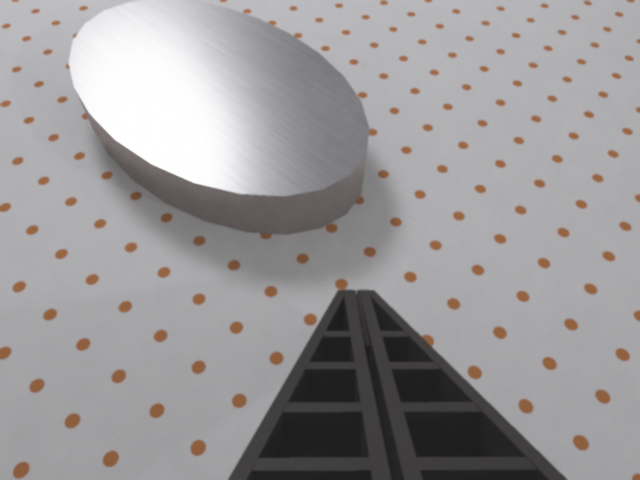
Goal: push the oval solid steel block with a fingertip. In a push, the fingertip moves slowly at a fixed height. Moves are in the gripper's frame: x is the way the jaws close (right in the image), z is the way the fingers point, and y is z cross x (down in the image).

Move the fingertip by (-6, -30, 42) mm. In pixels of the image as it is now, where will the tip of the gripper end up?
(326, 164)

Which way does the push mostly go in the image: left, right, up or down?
up

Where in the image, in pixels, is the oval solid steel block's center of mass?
(215, 103)

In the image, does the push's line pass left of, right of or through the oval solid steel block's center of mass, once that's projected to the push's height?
Right of it

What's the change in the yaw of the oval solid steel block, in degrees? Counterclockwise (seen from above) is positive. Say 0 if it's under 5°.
9
